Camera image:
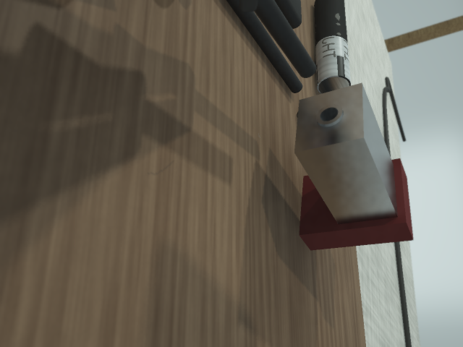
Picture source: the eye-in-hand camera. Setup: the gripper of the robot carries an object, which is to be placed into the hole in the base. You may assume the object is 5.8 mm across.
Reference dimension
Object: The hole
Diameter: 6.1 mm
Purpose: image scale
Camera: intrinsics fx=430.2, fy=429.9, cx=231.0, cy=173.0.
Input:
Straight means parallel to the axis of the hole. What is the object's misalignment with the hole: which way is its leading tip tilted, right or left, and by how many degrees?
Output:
Right, 5 degrees
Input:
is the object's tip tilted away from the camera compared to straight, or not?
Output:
yes
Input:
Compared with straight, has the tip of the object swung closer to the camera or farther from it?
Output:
farther
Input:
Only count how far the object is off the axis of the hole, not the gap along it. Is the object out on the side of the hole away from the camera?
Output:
Yes
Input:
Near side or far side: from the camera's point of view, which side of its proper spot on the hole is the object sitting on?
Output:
Far side
